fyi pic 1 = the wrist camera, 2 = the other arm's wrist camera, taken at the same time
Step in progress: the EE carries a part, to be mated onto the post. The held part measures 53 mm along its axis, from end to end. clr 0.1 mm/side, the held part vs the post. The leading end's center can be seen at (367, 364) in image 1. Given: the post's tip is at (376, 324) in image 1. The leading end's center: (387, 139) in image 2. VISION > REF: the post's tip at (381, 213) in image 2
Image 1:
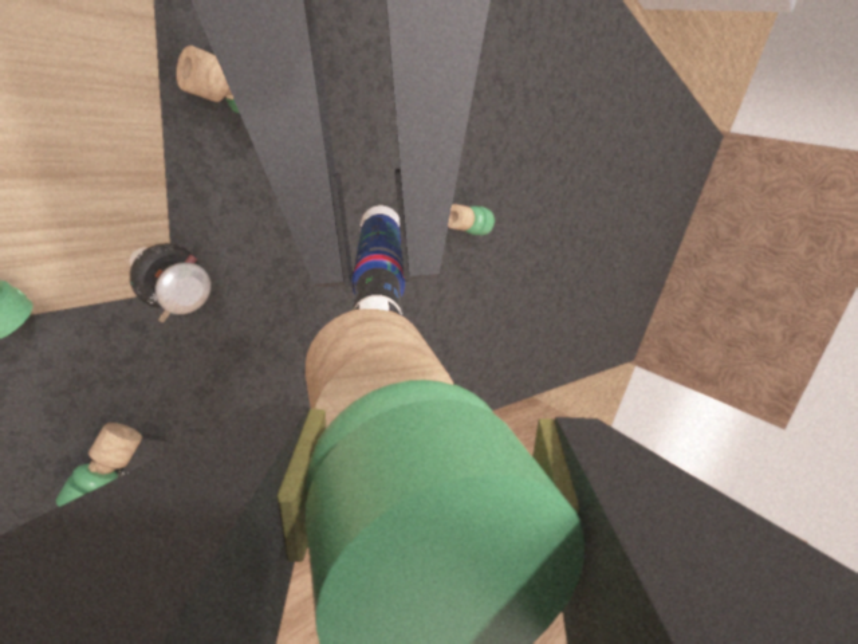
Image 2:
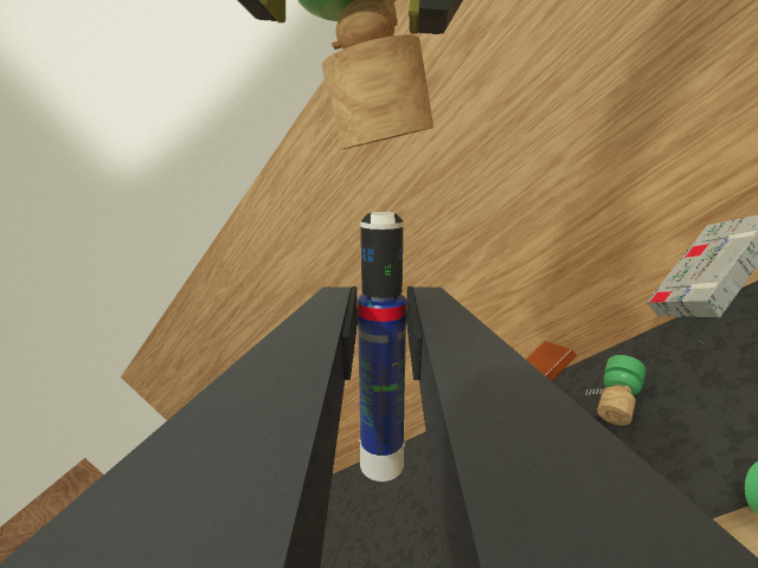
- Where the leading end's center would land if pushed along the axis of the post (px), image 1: (370, 322)
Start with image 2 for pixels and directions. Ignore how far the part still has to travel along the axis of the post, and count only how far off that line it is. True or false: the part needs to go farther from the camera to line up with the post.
True
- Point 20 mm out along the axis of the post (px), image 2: (381, 133)
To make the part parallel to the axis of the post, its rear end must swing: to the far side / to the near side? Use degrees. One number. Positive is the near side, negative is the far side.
-3
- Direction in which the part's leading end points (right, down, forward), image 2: [0.22, 0.91, 0.35]
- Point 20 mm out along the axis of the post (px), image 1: (374, 370)
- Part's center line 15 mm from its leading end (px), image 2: (374, 73)
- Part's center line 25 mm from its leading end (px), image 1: (396, 436)
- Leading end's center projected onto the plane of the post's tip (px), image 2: (387, 213)
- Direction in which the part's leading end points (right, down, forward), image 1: [-0.28, -0.36, 0.89]
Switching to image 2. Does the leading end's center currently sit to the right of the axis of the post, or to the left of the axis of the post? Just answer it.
Right
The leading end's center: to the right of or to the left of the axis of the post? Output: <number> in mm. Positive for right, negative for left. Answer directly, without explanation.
1.4
